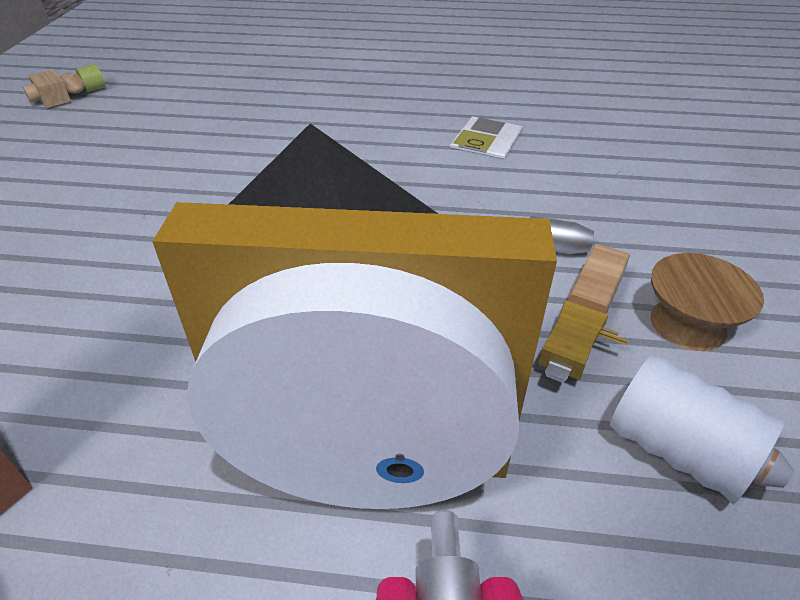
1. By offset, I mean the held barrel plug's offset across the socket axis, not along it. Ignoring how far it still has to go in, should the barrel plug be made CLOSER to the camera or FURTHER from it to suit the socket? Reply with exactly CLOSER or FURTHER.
FURTHER
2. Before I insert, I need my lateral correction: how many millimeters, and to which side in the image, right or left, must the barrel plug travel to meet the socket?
10 mm, left
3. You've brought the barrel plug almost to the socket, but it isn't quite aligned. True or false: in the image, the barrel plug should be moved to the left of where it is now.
True
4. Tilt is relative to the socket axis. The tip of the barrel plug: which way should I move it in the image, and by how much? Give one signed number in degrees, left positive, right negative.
-4.4°
